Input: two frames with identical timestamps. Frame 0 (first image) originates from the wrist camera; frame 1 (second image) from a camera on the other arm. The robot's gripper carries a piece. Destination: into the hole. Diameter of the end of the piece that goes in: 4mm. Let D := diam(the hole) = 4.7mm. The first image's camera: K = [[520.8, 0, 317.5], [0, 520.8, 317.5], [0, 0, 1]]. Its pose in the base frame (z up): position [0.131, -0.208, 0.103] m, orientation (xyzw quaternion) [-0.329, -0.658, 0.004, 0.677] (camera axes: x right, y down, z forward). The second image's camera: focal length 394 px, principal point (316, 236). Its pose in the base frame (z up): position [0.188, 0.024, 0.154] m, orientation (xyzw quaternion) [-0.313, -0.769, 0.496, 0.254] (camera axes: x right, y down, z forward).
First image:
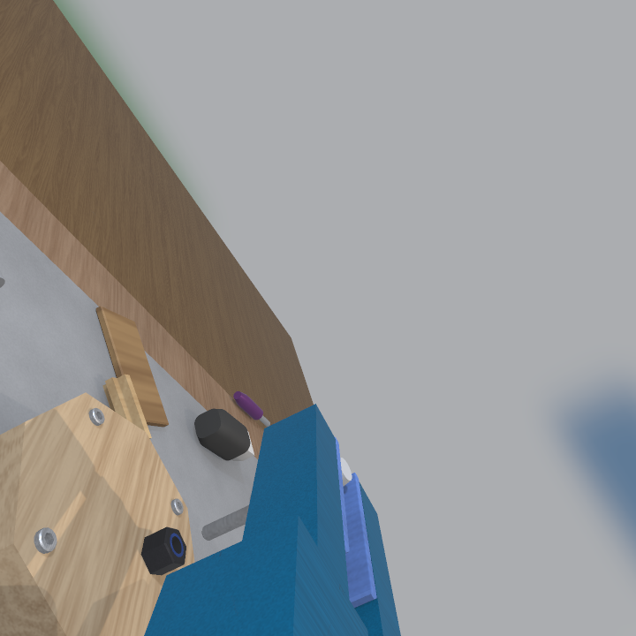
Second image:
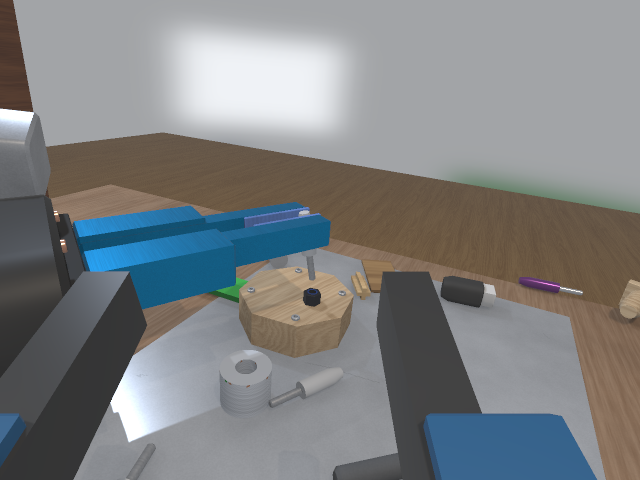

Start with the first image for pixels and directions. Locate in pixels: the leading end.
(205, 533)
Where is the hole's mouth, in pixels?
(176, 545)
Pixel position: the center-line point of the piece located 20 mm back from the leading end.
(266, 505)
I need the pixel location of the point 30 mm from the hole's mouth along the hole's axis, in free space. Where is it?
(274, 498)
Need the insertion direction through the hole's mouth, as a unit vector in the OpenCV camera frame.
[-0.89, 0.45, 0.08]
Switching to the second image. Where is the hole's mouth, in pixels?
(312, 291)
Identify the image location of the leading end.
(312, 279)
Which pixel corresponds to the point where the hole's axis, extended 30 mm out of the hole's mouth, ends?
(316, 247)
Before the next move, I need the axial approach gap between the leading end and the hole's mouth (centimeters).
0.90
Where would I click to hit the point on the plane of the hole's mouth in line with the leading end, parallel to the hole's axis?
(311, 292)
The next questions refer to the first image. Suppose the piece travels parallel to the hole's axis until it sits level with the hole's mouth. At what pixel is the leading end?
(176, 547)
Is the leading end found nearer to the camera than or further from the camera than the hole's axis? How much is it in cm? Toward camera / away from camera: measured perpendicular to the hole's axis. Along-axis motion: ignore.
0.08 cm nearer
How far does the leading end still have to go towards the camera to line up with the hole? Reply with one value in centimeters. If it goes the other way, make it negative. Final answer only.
-0.08
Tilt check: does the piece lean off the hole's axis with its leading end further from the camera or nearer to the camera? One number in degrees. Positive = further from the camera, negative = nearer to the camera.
11
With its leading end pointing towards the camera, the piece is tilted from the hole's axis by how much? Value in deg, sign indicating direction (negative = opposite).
-11
